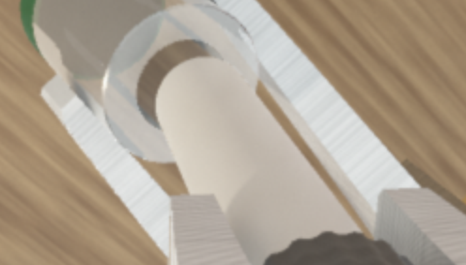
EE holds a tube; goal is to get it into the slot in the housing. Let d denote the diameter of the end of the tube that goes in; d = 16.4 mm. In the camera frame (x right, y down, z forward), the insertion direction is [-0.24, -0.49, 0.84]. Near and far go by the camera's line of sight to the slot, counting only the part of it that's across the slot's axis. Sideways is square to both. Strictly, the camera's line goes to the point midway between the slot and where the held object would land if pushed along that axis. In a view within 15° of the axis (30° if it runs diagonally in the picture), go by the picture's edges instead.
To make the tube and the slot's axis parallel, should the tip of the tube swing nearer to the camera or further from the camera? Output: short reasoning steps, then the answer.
If it were straight, the tube would be seen about 31° from end-on
It's seen about 17° from end-on
Its rear end leans 31 - 17 = 14° nearer to the camera, so its tip points further from the camera
Final answer: Nearer
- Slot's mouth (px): (182,86)
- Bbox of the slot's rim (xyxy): [136, 39, 227, 131]
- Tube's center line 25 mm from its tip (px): (224,141)
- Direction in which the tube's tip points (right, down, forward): [0.02, -0.41, 0.91]
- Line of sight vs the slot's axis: 30°
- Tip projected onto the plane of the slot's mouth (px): (183,86)
